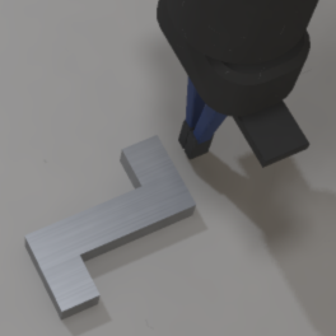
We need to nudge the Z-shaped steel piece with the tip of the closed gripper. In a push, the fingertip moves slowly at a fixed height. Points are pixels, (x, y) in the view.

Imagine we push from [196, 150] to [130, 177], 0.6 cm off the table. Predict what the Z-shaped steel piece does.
It slides, and turns counterclockwise by about 10° (seen from above).
